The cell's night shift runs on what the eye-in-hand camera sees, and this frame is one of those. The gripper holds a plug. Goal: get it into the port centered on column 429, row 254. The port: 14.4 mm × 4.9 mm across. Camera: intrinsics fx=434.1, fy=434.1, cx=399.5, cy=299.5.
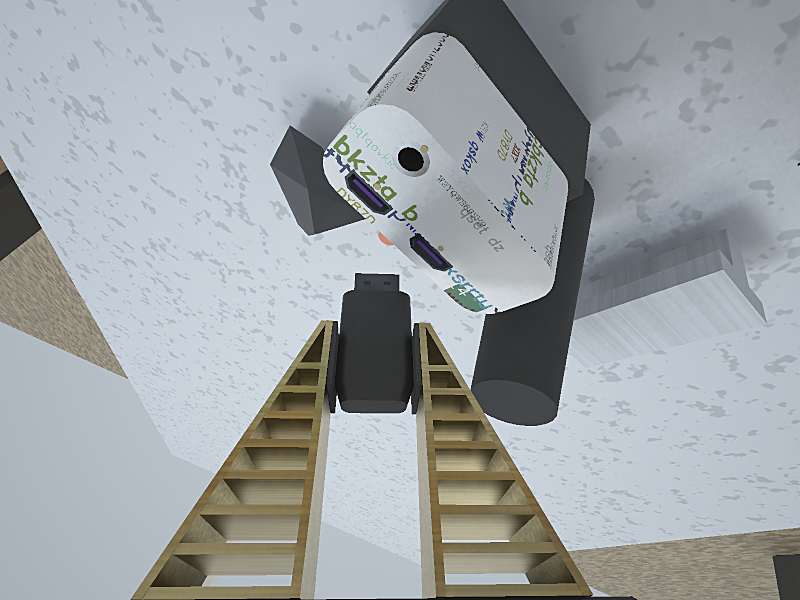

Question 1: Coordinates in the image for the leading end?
(377, 278)

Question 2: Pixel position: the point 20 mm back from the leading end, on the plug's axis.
(375, 327)

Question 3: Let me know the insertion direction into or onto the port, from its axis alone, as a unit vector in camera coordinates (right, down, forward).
[0.32, -0.74, 0.60]

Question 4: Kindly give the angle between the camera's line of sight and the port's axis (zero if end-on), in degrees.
46.5

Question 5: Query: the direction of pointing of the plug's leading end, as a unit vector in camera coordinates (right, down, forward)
[-0.01, -0.76, 0.65]

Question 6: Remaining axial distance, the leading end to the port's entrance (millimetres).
8.7 mm

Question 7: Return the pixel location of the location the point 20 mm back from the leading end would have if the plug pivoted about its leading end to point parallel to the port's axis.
(353, 325)

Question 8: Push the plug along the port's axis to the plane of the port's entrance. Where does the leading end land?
(386, 259)

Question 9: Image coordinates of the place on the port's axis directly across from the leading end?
(421, 273)

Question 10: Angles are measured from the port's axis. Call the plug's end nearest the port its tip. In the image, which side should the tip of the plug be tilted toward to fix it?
Right

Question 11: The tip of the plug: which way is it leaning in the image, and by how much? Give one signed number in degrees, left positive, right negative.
18.1°

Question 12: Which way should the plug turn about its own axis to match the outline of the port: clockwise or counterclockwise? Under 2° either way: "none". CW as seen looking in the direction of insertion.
clockwise

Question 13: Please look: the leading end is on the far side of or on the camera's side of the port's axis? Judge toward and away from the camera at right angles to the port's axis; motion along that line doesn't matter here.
far side

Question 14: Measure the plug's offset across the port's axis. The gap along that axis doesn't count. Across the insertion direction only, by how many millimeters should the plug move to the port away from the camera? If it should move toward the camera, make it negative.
-10.9 mm

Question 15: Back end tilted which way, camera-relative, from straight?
Toward the camera.

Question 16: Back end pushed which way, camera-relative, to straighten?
Away from the camera.
